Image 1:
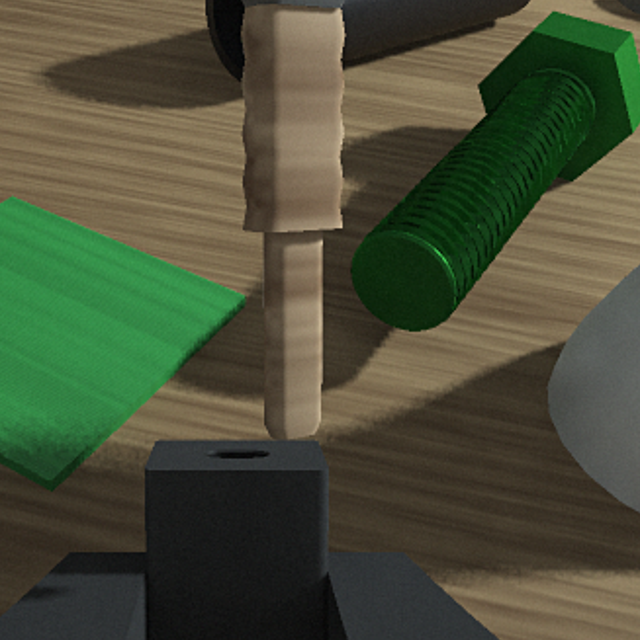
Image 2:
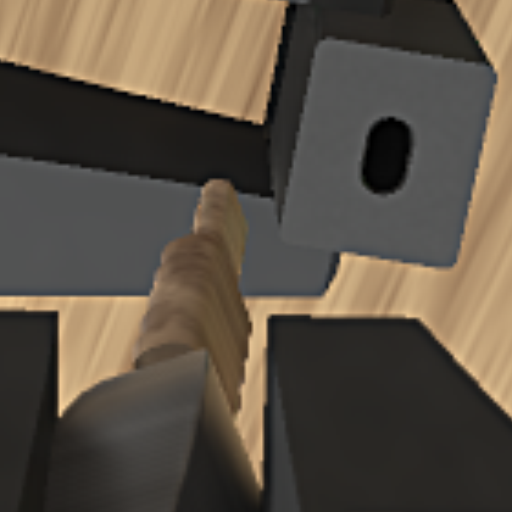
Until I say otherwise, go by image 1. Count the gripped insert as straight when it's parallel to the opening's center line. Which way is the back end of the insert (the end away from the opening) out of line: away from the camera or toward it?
Toward it
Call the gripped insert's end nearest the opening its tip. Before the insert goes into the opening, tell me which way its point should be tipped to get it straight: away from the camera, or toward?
Toward
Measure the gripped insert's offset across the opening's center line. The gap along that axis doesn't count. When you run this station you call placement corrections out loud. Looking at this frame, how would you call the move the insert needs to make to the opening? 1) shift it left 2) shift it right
1
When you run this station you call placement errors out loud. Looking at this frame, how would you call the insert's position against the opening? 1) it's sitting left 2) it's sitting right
2
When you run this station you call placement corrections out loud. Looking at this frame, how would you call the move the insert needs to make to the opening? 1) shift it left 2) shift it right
1
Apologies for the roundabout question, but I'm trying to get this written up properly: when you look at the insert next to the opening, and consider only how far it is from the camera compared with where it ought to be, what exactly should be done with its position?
Move it farther from the camera
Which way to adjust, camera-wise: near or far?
Far.
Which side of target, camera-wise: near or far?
Near.
